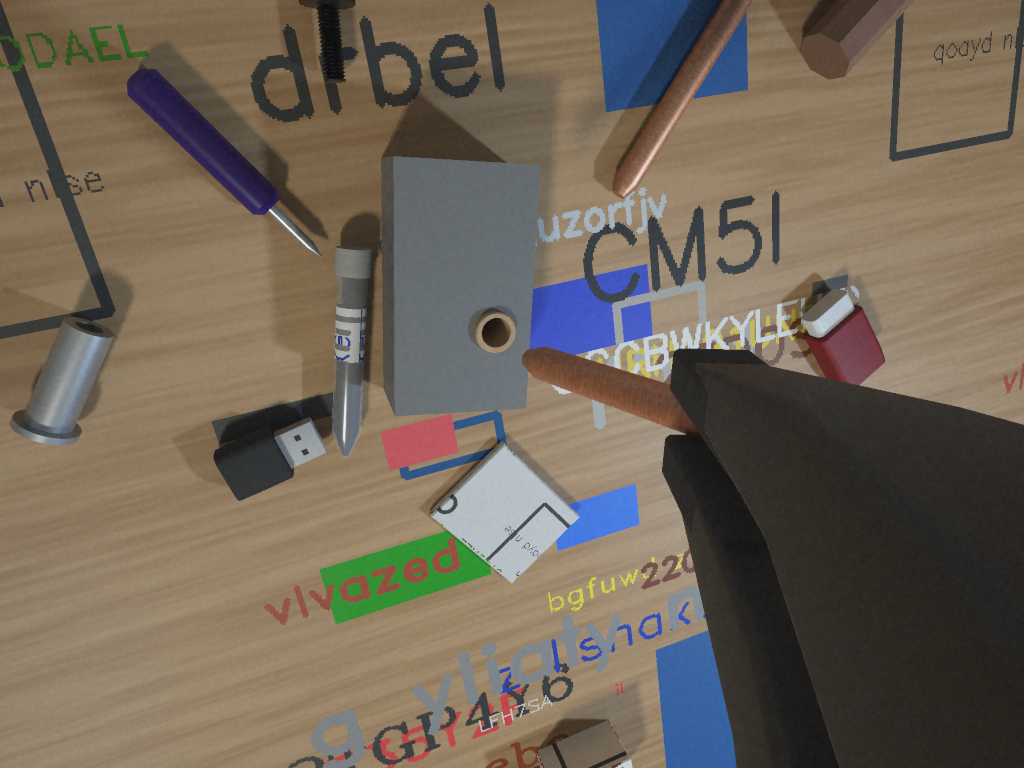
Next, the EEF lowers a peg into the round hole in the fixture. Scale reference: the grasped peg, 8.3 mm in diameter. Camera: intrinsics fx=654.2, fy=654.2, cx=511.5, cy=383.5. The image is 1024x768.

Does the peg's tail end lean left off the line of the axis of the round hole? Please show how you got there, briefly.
Leading end at (529, 358)
30 mm back along its center line: (619, 389)
If it were straight, that would be at (576, 396)
The difference has a component of 47.8 px right
At about 4.35 px/mm, that's 47.8 / 4.35 = 11.0 mm
Its tail end leans asin(11.0 / 30) = 22° that way, so its leading end points left
So: no
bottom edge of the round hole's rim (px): (496, 347)
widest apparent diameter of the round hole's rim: 30 px
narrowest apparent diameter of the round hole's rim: 28 px
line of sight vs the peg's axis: 43°
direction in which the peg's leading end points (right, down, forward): [-0.63, -0.25, 0.74]
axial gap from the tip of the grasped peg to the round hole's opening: 29.0 mm
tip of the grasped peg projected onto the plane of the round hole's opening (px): (496, 332)
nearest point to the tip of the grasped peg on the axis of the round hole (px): (528, 358)
